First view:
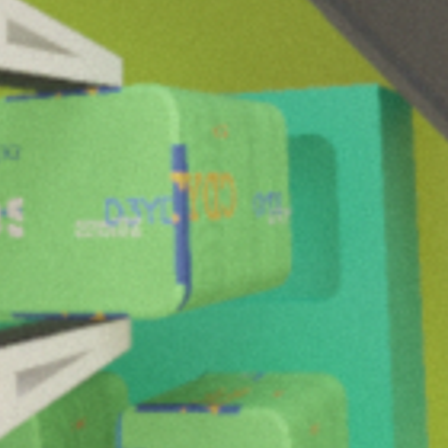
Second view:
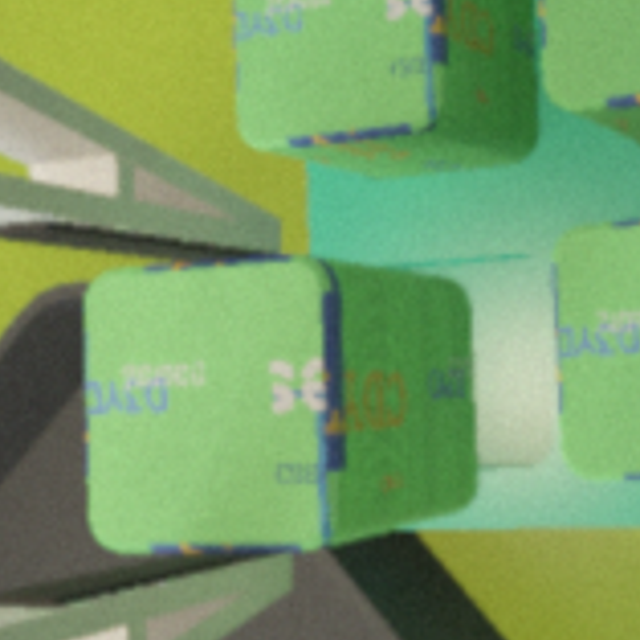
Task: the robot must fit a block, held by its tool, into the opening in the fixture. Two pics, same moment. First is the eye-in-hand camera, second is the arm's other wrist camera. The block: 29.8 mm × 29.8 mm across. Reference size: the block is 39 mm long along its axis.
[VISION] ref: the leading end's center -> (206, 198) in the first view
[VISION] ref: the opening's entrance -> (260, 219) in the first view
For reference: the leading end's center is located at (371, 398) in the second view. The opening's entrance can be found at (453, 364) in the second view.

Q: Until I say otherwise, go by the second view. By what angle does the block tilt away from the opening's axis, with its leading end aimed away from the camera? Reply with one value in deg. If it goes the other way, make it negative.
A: 2.7
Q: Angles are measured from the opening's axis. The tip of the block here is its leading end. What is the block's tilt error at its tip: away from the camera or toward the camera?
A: The tip is off by 2.7° away from the camera.
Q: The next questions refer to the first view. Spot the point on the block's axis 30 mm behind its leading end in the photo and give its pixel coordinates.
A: (111, 202)
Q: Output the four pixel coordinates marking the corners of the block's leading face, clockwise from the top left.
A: (127, 118), (282, 106), (289, 283), (133, 285)
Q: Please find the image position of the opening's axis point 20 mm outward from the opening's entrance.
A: (219, 223)
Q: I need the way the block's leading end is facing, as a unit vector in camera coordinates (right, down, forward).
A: [0.34, 0.04, 0.94]
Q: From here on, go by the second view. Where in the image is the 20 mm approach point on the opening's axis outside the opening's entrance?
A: (387, 364)
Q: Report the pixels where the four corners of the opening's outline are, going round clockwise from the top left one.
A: (357, 267), (545, 251), (554, 467), (365, 471)
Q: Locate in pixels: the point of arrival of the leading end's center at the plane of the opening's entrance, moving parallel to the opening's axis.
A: (454, 393)
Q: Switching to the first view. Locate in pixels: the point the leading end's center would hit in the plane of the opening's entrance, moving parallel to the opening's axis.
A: (258, 196)
